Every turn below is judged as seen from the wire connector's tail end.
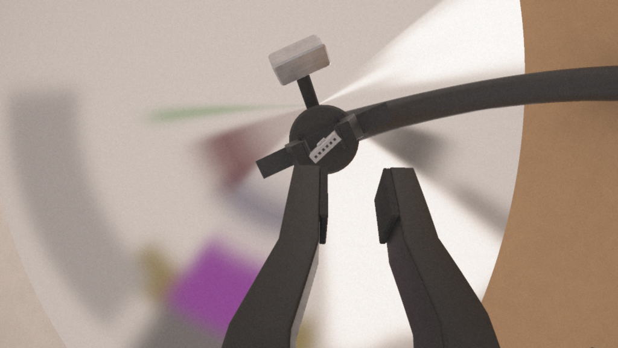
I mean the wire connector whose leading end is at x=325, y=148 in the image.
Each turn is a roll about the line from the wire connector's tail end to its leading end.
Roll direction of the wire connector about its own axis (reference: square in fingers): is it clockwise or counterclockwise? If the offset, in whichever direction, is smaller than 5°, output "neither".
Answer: clockwise

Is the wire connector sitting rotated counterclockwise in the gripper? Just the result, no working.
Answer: no
